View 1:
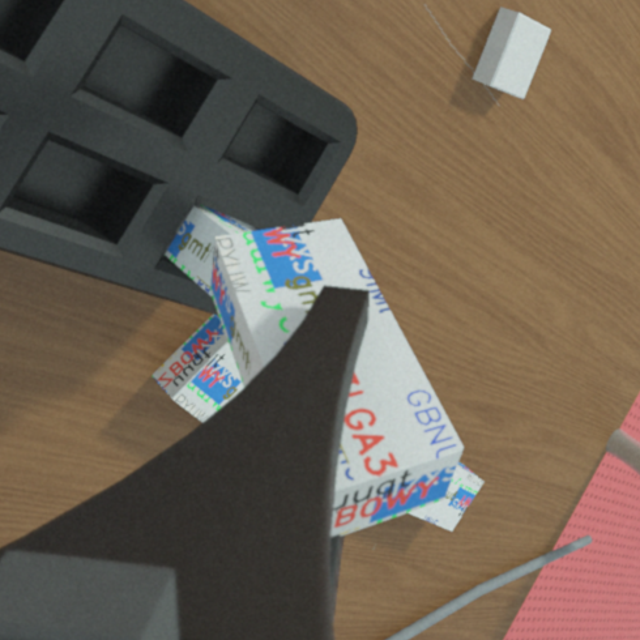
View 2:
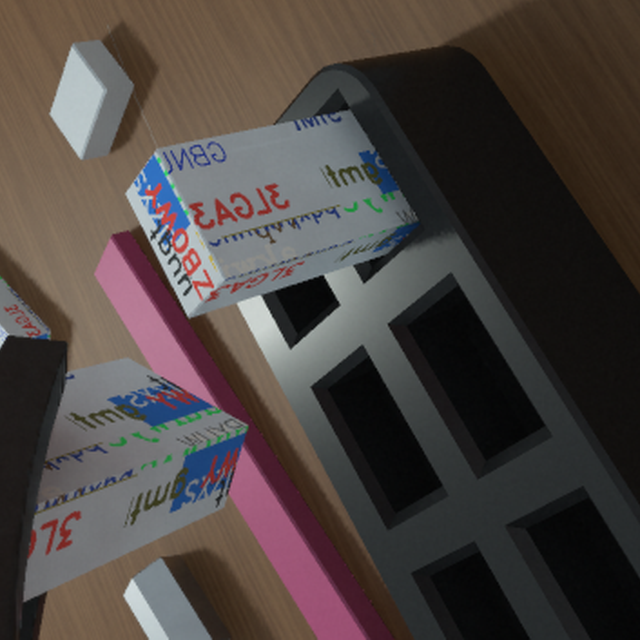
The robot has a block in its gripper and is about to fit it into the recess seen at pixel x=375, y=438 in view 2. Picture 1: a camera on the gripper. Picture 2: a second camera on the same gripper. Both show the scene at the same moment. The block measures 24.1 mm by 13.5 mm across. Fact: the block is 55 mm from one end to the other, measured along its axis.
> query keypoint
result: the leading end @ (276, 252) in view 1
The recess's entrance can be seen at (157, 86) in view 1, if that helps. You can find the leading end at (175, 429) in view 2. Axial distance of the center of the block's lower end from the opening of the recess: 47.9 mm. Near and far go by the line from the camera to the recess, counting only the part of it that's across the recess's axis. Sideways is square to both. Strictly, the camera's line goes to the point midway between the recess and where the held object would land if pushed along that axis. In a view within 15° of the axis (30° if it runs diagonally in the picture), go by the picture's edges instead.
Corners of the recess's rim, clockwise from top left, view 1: (125, 26), (222, 82), (186, 141), (84, 91)
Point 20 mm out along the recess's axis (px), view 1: (200, 113)
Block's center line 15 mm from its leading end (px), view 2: (112, 451)
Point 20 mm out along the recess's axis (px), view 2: (296, 475)
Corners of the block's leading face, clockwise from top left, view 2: (128, 357), (249, 425), (225, 507), (107, 434)
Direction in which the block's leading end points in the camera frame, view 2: [0.56, 0.01, 0.83]
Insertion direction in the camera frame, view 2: [0.77, -0.16, 0.61]
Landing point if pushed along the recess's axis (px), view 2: (388, 344)
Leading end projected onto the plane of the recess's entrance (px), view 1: (164, 169)

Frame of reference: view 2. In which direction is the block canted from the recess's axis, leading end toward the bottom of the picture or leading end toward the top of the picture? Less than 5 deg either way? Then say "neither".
neither

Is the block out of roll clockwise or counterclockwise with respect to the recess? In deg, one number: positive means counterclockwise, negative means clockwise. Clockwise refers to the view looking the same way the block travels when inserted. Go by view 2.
36

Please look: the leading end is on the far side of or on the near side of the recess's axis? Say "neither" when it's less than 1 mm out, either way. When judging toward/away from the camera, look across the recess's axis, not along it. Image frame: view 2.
Near side

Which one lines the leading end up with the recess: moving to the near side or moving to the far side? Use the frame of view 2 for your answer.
Far side

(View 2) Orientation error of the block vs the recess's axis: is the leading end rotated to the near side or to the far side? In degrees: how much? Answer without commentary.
20 deg to the far side
